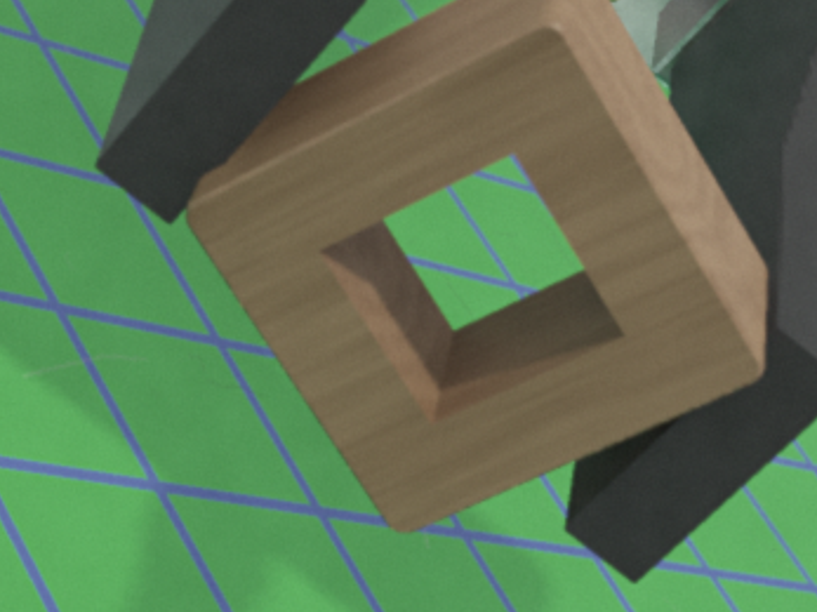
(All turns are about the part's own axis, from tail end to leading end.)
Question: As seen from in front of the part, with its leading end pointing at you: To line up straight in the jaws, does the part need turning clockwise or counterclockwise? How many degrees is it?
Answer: counterclockwise, 20 deg
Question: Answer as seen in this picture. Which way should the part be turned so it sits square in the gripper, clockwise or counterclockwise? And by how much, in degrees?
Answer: counterclockwise, 20 deg
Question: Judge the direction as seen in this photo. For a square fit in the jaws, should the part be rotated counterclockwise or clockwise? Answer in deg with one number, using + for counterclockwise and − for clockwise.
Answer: 20
